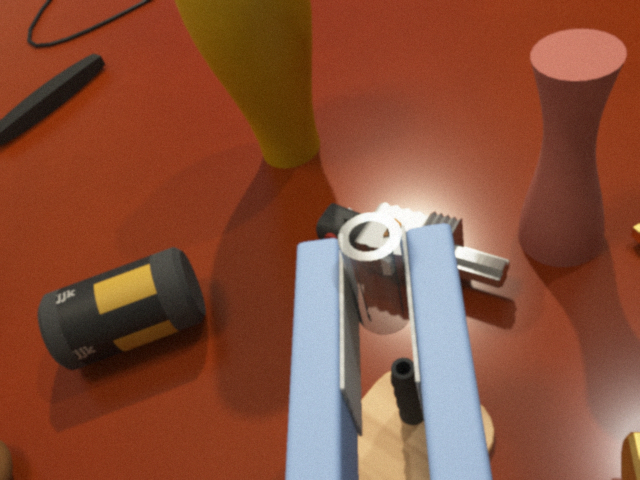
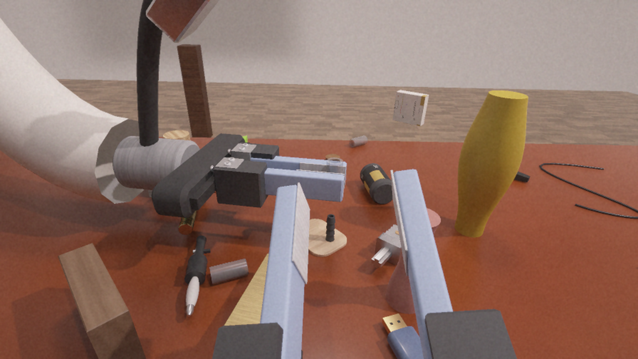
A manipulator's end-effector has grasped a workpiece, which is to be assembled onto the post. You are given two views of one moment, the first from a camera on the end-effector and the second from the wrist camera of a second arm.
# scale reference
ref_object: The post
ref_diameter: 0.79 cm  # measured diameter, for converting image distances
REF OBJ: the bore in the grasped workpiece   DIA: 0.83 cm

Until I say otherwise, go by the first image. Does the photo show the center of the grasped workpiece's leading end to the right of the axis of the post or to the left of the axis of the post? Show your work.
Lower end at (385, 311), post at (403, 368)
Gap along the axis ≈ 24.3 mm
Pushed straight on, it lands at (397, 366)
Its miss has a component of 4.6 px to the left
Scale that way ≈ 3.93 px/mm
Offset = 4.6 / 3.93 = 1.2 mm
=> left
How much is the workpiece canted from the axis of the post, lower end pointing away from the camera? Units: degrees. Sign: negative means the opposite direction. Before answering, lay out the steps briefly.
Lower end at (385, 311)
20 mm back along its center line: (373, 255)
If it were straight, that would be at (372, 256)
The difference has a component of 0.0 px further from the camera
At about 3.69 px/mm, that's 0.0 / 3.69 = 0.0 mm
Its rear end leans asin(0.0 / 20) = 0° that way
=> 0
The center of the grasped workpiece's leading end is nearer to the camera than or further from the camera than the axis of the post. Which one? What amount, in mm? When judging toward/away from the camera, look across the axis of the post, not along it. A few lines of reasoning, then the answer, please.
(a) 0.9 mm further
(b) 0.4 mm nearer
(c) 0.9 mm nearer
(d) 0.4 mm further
The first image: lower end at (385, 311), post at (403, 368)
The second image: lower end at (333, 190), post at (331, 216)
Let g be the gap along the axis, d the offset away from the first image's camera, and s the offset to the right in the first image
s ≈ -1.2 mm
In the first image it looks 13.1 mm out along the axis: 0.51 g + 0.86 d + 0.01 s = 13.1
In the second image it looks 20.8 mm out along the axis: 0.83 g + 0.02 d - 0.56 s = 20.8
Solving: g = 24.2 mm, d = 0.9 mm
=> a
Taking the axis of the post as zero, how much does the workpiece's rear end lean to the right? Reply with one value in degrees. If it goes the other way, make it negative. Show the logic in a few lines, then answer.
Lower end at (385, 311)
20 mm back along its center line: (373, 255)
If it were straight, that would be at (372, 256)
The difference has a component of 1.0 px to the right
At about 4.87 px/mm, that's 1.0 / 4.87 = 0.2 mm
Its rear end leans asin(0.2 / 20) = 1° that way, so its lower end points to the left
=> 1
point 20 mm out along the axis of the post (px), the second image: (332, 195)
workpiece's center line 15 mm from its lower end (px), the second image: (334, 173)
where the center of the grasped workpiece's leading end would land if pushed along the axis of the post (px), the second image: (332, 215)
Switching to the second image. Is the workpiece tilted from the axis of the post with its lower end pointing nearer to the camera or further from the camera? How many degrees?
further, 1°
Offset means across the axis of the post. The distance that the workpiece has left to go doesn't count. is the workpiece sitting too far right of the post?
yes
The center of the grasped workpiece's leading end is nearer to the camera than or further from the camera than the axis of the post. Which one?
further
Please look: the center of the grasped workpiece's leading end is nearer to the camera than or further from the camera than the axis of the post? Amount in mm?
further, 1.2 mm
